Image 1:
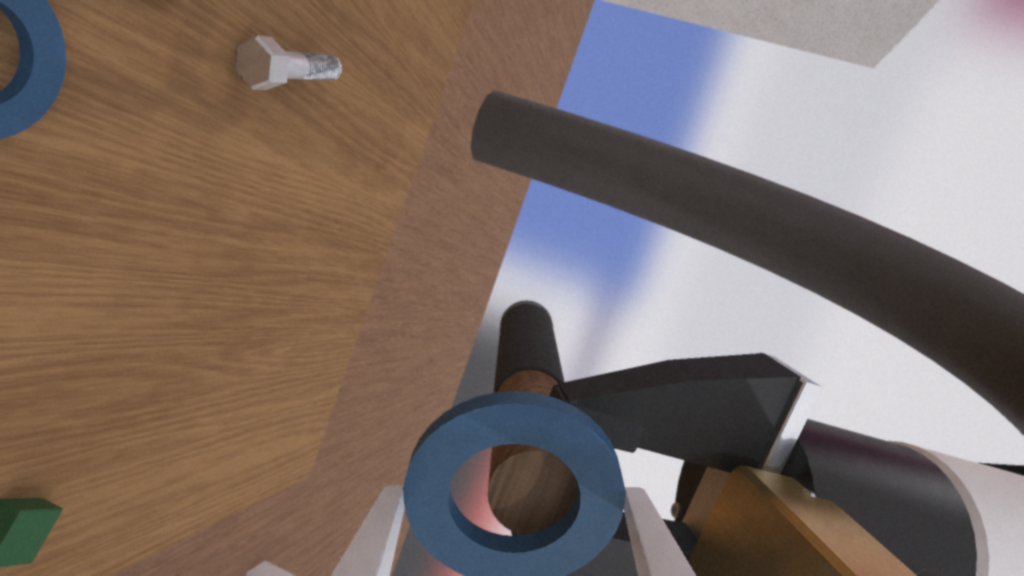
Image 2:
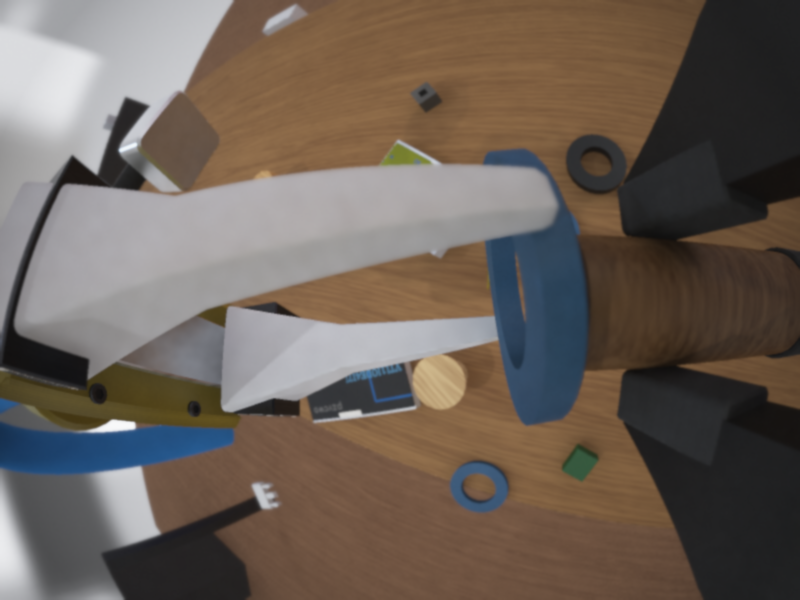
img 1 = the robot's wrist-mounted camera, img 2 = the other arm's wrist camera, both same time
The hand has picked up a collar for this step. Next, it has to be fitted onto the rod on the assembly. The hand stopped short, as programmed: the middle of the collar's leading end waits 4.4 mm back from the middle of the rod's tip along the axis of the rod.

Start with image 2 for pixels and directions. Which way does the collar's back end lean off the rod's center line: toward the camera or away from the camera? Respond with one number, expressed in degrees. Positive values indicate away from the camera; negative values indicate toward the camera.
-3

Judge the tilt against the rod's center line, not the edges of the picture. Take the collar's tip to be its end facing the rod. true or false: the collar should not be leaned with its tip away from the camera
true

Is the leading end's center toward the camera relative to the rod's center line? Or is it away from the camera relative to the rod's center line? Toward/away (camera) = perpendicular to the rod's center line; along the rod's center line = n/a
away

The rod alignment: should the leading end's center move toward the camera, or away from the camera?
toward

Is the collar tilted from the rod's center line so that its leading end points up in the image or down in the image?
up

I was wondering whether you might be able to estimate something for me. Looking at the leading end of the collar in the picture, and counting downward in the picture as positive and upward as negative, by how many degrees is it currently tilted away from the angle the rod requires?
-8°

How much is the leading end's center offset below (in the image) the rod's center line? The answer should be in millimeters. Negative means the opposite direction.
-3

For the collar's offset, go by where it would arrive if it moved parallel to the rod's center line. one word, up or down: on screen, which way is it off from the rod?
up
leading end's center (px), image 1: (514, 484)
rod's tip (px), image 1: (534, 494)
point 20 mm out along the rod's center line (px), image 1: (537, 547)
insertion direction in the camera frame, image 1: [0.01, -0.21, 0.98]
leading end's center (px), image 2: (534, 285)
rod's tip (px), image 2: (567, 302)
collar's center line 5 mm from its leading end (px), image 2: (507, 288)
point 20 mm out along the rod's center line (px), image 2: (445, 302)
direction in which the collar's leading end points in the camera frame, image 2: [0.98, -0.14, -0.15]
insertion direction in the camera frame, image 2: [0.98, 0.00, -0.21]
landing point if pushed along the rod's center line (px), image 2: (557, 285)
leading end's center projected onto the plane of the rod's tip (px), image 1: (514, 474)

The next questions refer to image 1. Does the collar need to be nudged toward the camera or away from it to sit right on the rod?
Away from it

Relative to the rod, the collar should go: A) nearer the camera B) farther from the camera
B
